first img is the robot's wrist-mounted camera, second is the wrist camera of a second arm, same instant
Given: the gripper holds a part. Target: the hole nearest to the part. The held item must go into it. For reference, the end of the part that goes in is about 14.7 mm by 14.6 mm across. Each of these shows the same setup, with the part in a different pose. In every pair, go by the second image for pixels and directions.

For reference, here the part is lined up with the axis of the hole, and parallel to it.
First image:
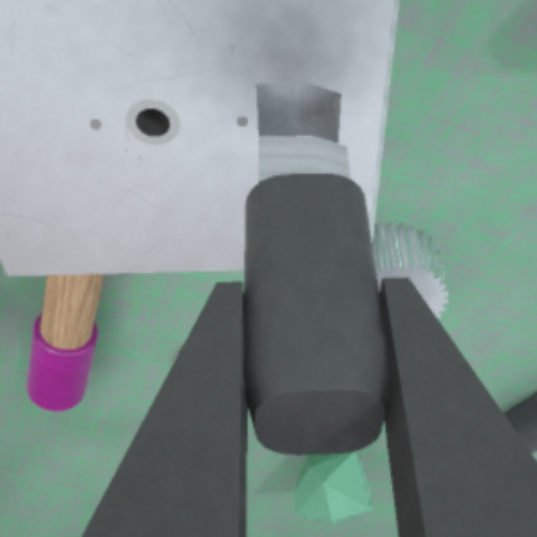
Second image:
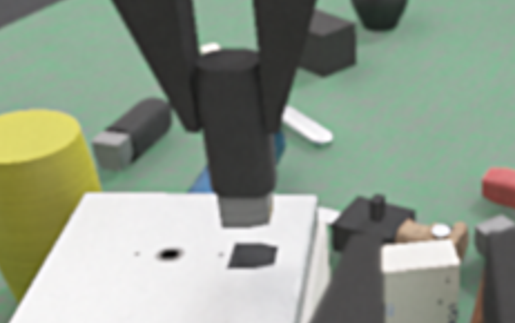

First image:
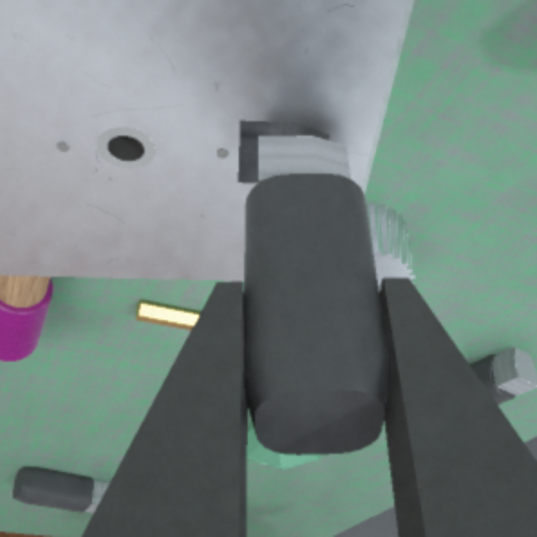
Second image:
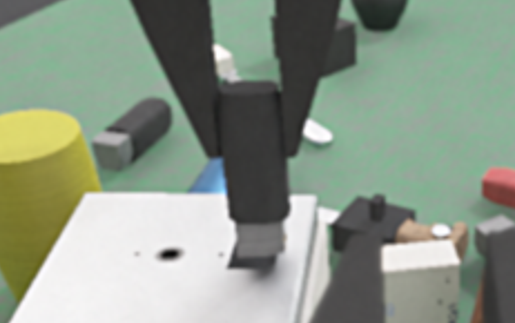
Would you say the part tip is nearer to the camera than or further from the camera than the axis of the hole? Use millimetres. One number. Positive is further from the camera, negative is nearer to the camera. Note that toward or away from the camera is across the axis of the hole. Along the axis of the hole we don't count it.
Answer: -0.8
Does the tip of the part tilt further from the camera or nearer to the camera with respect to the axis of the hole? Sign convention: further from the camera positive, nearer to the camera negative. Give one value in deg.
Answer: -9
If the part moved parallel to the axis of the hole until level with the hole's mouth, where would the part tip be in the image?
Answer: [264, 255]
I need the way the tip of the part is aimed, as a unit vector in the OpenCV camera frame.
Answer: [0.00, 0.88, 0.47]
